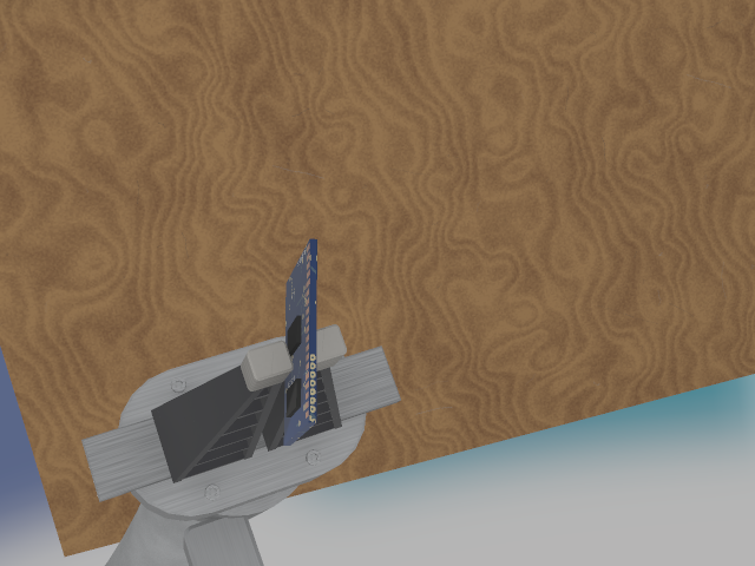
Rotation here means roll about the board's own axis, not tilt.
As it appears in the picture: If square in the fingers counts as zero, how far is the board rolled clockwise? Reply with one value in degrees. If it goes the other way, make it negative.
19

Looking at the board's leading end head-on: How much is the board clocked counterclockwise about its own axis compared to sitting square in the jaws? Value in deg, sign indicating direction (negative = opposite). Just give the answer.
-19

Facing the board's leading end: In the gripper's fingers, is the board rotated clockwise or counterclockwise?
clockwise
